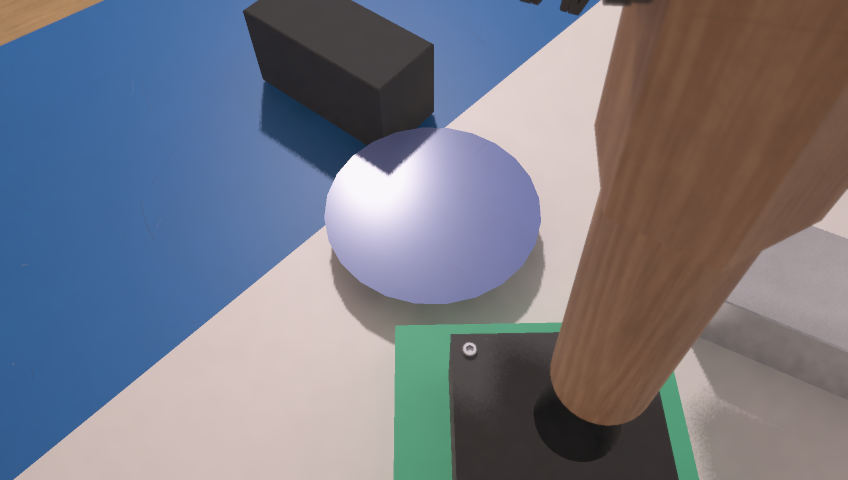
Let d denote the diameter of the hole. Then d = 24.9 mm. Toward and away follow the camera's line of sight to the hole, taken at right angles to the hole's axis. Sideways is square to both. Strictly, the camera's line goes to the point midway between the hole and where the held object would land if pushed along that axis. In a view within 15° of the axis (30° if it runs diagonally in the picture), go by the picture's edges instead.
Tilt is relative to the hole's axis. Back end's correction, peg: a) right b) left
a

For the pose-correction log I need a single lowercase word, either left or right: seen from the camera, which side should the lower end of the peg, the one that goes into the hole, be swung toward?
left

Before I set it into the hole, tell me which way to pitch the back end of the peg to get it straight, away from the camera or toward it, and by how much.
Away from the camera by 2°

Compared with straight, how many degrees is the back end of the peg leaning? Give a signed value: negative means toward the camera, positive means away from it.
-2°

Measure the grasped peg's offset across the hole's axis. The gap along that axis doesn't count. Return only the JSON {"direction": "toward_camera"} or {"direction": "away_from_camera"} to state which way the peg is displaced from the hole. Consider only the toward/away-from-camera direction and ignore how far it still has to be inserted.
{"direction": "toward_camera"}

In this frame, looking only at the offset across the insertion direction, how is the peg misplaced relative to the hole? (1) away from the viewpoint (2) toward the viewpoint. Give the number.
2

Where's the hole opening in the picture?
[577, 417]

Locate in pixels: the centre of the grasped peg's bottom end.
[602, 374]

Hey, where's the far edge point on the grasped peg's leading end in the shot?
[625, 335]

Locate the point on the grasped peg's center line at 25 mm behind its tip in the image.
[623, 330]

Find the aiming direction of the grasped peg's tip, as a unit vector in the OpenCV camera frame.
[0.05, 0.54, 0.84]

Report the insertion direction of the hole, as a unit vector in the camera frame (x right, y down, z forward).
[0.00, 0.54, 0.84]

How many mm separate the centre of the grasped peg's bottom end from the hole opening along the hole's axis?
35.2 mm

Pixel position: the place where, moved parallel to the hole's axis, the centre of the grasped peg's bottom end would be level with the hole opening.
[574, 419]

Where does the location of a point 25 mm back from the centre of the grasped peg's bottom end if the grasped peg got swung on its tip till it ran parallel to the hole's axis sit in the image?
[629, 330]

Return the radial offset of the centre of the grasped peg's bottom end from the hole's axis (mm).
1.0
